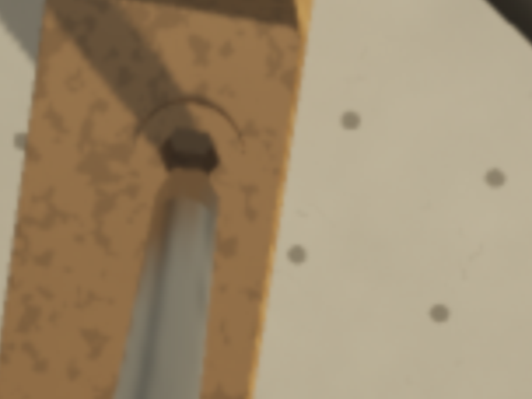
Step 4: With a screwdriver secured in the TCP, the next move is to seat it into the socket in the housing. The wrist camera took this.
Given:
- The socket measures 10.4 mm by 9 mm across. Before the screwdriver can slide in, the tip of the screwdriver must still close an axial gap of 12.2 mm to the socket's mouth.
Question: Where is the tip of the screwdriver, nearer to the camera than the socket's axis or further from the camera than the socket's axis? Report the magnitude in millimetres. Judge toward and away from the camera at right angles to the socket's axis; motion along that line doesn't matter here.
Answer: further, 0.5 mm
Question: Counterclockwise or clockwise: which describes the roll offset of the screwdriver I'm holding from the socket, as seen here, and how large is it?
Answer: Counterclockwise, 6°.
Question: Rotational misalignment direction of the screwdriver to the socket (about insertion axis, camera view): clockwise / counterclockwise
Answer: counterclockwise
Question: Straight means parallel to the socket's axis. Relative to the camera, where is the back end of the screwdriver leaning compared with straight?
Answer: Away from the camera
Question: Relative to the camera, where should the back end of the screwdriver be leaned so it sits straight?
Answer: Toward the camera
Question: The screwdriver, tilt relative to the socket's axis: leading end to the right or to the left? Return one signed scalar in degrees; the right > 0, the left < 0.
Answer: 1
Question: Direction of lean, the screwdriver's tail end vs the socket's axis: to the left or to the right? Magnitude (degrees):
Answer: left, 1 deg
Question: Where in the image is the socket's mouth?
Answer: [189, 156]
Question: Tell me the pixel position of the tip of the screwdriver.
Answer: [188, 193]
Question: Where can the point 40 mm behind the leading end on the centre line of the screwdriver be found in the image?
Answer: [161, 366]
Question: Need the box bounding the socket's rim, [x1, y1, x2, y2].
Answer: [159, 127, 219, 184]
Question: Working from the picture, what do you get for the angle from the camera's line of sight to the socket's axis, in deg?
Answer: 24 deg
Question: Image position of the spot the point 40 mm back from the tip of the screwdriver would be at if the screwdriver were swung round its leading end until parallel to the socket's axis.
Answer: [169, 347]
